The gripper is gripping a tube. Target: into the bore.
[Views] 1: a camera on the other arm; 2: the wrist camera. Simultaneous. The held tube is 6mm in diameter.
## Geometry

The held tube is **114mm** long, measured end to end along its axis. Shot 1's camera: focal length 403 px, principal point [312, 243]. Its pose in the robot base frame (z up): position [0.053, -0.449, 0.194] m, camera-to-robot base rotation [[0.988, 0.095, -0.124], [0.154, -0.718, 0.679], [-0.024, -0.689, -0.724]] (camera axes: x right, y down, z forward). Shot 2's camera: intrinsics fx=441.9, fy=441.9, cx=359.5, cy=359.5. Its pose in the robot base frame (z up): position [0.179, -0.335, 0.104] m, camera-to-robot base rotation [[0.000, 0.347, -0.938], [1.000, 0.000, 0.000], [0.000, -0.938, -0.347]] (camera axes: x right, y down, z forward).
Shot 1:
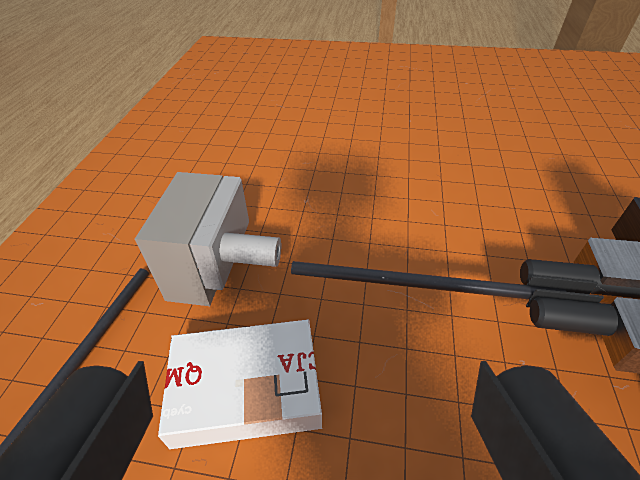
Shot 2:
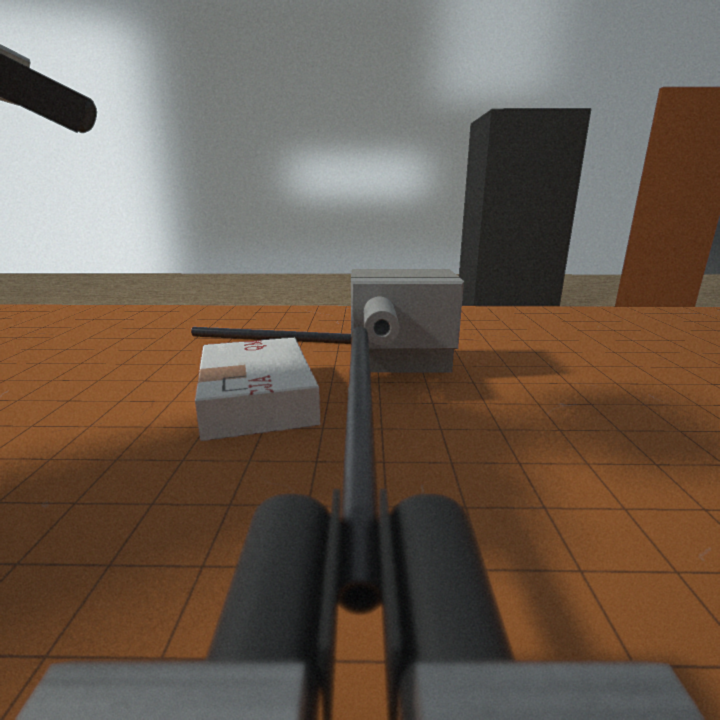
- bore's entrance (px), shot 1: [278, 252]
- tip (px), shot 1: [292, 267]
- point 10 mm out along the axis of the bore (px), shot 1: [299, 254]
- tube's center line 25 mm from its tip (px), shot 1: [348, 273]
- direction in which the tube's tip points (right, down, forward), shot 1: [-0.99, -0.10, 0.12]
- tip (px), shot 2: [360, 334]
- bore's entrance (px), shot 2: [381, 328]
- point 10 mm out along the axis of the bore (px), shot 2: [383, 335]
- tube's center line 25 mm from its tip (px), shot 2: [360, 357]
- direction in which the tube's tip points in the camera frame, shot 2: [0.00, -0.35, 0.94]
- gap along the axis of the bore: 8.4 mm
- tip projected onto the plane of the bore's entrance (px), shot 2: [360, 327]
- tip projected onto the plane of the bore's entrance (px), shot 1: [274, 265]
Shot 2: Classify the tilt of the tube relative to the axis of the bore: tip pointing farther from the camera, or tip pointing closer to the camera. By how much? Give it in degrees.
0 degrees
